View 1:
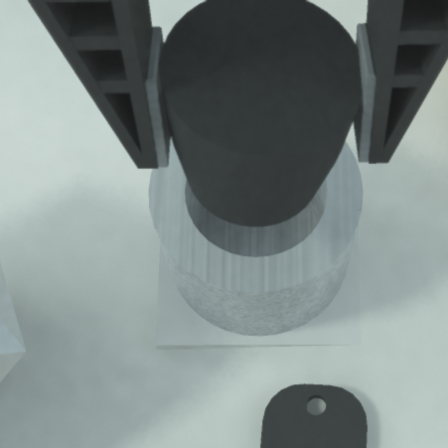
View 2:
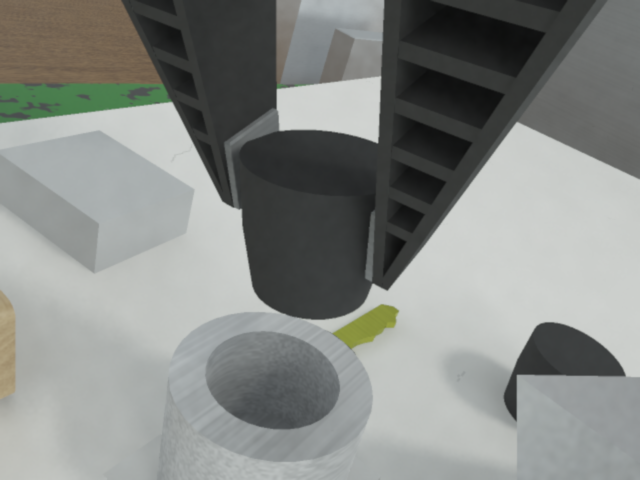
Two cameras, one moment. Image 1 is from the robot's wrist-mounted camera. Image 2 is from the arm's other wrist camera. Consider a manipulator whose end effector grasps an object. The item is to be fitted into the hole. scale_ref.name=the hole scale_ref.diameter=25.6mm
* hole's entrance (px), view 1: (256, 190)
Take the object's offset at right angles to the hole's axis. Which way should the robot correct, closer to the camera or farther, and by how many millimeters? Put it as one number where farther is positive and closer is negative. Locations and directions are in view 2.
-4.5 mm
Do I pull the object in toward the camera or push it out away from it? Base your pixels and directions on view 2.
Pull it in toward the camera, 4.5 mm.
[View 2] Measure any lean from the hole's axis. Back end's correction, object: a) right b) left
a
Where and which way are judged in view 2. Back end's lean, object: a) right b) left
b
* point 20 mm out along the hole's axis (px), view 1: (253, 135)
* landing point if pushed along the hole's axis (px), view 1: (256, 216)
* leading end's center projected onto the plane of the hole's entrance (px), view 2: (290, 362)
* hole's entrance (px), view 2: (273, 375)
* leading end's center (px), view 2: (310, 282)
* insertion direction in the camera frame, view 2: [-0.21, 0.85, 0.47]
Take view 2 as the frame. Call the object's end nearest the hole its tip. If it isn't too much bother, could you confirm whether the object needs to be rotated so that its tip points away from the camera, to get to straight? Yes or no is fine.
No
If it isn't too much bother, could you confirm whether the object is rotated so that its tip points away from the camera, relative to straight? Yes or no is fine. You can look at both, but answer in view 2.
Yes
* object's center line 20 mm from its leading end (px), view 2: (321, 180)
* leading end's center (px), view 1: (253, 167)
